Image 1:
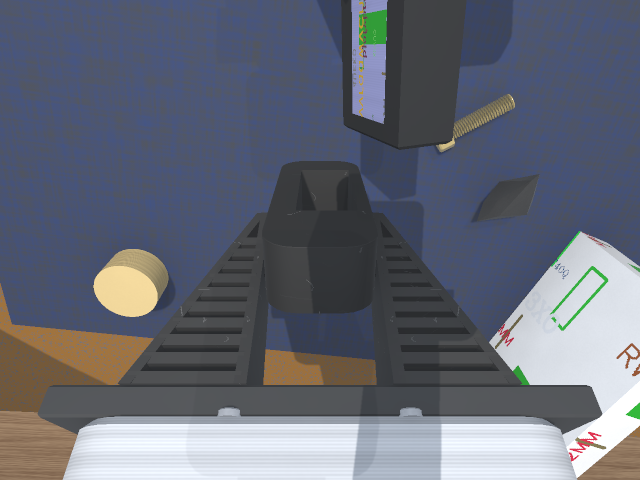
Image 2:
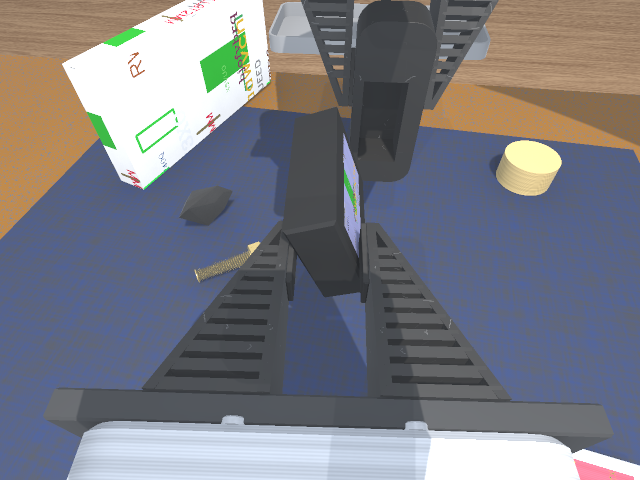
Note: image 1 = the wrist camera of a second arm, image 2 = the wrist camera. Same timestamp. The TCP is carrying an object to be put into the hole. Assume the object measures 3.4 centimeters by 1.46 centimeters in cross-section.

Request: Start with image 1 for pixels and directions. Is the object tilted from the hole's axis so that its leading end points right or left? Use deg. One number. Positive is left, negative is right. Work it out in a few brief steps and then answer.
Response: Leading end at [391, 134]
20 mm back along its center line: [394, 53]
If it were straight, that would be at [397, 53]
The difference has a component of 3.6 px left
At about 4.05 px/mm, that's 3.6 / 4.05 = 0.9 mm
Its rear end leans asin(0.9 / 20) = 3° that way, so its leading end points right
Answer: -3
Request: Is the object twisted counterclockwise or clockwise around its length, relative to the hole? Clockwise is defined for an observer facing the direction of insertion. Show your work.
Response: Across its leading end, its midline runs from [370, 137] to [412, 132]
Matched to the hole, that would run from [367, 135] to [415, 133]
So it's rolled about 19° counterclockwise
Answer: counterclockwise
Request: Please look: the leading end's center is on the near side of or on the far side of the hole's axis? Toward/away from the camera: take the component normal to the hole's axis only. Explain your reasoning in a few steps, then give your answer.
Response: Image 1: leading end at [391, 134], hole at [325, 187]
Image 2: leading end at [331, 150], hole at [380, 125]
Let g be the gap along the axis, d the offset away from image 1's camera, and s the offset to the right in image 1
s ≈ 17.6 mm
In image 1 it looks 14.3 mm out along the axis: 0.95 g + 0.32 d - 0.03 s = 14.3
In image 2 it looks 7.4 mm out along the axis: 0.58 g + 0.79 d - 0.19 s = 7.4
Solving: g = 14.7 mm, d = 2.8 mm
Answer: far side
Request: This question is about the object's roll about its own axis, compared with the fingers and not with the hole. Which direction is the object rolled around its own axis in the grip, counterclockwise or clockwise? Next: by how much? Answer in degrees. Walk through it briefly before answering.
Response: Across its leading end, its midline runs from [370, 137] to [412, 132]
Square in the fingers, that would run from [367, 135] to [415, 133]
So it's rolled about 19° counterclockwise
Answer: 19° counterclockwise
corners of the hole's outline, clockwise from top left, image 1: [301, 170], [348, 170], [357, 210], [295, 210]
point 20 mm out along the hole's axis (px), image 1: [326, 114]
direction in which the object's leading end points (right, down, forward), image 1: [0.04, 0.90, 0.44]
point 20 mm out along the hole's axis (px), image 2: [381, 159]
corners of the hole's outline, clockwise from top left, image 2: [364, 81], [408, 83], [394, 162], [357, 160]
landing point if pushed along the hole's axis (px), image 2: [333, 126]
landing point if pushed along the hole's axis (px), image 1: [387, 186]
